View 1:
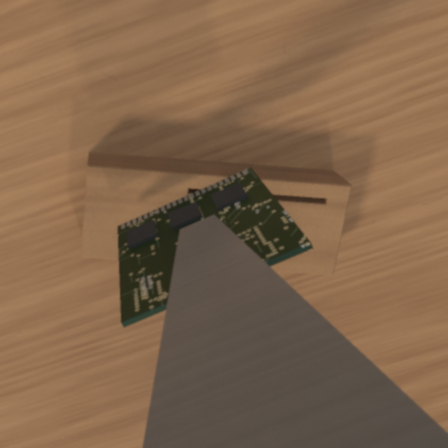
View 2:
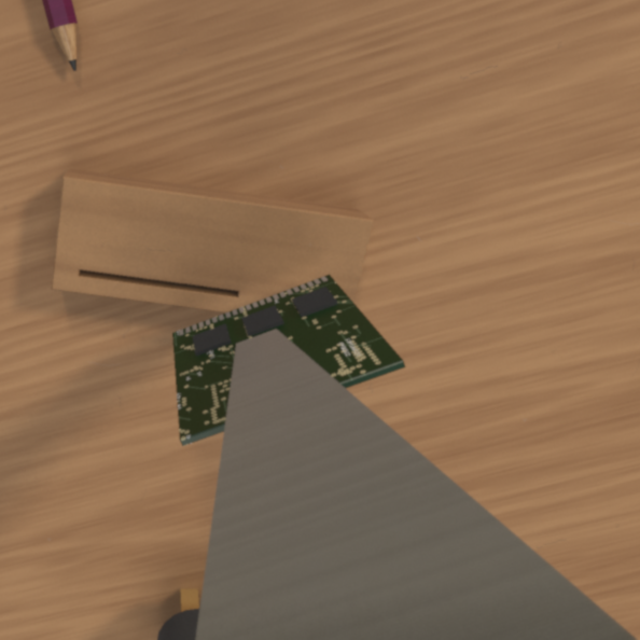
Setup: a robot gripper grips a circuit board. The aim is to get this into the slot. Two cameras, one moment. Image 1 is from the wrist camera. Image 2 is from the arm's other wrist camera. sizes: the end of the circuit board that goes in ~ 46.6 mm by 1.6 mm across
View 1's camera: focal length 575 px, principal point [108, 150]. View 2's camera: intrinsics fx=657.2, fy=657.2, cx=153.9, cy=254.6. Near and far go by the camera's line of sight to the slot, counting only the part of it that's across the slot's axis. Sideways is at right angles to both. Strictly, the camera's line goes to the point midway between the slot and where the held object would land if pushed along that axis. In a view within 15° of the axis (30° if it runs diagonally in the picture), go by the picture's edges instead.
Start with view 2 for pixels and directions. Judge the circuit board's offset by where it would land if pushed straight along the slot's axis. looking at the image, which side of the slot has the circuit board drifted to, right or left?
right
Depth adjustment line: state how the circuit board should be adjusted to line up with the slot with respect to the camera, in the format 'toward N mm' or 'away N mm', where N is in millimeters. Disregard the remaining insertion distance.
toward 9.4 mm
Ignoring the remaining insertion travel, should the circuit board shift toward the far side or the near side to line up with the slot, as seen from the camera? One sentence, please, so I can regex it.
It should shift toward the near side.
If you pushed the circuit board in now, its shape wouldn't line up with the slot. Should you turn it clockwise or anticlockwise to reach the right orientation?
Turn it clockwise.
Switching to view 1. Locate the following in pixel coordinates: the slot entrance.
[257, 196]
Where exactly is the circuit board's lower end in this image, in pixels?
[184, 199]
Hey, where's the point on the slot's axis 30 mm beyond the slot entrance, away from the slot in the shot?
[283, 232]
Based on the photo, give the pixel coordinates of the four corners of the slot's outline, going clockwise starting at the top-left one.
[188, 188], [326, 198], [325, 204], [188, 193]
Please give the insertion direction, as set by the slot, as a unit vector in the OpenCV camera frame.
[0.00, -0.27, 0.96]
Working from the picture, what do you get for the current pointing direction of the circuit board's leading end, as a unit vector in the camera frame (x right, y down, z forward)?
[0.00, -0.27, 0.96]
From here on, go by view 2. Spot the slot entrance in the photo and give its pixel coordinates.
[159, 283]
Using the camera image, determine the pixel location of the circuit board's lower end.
[250, 306]
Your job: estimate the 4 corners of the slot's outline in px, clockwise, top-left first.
[79, 270], [238, 291], [237, 297], [78, 276]
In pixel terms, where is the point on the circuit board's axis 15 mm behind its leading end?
[258, 326]
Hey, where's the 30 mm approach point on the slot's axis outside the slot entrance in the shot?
[159, 321]
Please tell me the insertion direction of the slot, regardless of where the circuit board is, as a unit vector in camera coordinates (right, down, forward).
[0.00, -0.27, 0.96]
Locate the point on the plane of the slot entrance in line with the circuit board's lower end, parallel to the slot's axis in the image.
[246, 296]
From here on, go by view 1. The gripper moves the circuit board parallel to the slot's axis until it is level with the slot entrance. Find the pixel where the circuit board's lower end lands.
[180, 190]
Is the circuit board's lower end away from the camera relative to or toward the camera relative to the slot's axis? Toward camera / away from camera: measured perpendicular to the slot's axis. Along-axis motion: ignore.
Toward
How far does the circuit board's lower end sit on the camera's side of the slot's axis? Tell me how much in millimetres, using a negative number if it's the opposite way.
14.6
